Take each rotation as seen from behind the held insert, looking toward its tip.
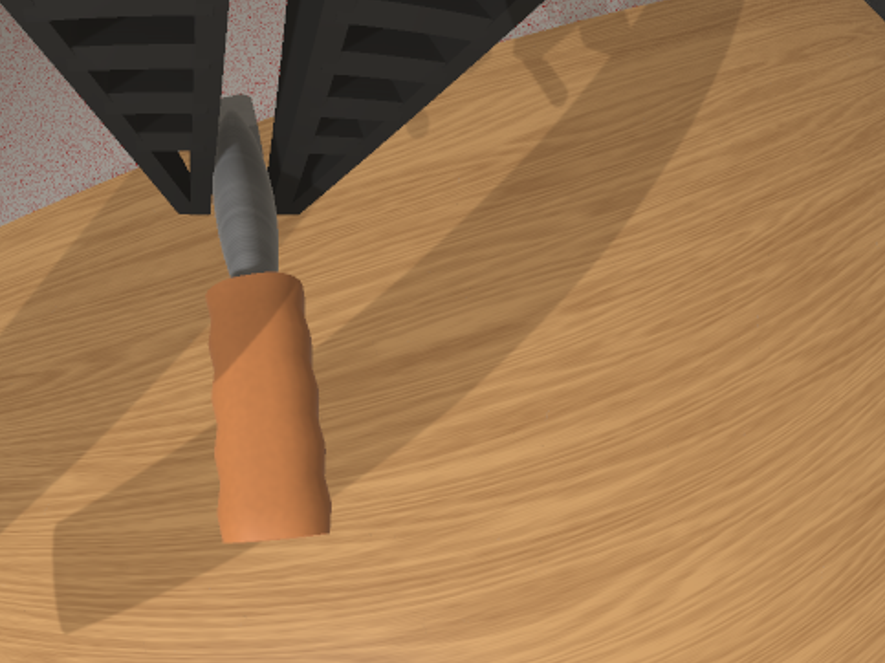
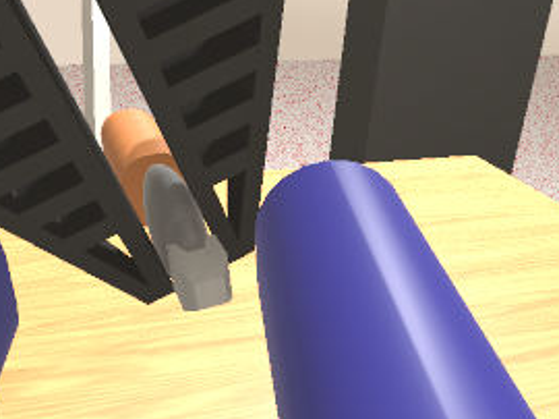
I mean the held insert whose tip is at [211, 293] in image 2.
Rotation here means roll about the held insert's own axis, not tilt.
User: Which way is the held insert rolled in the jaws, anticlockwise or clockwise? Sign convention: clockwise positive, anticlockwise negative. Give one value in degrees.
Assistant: -16
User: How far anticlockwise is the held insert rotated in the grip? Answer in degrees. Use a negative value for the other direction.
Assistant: +16
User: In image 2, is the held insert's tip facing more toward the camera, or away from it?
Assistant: Toward
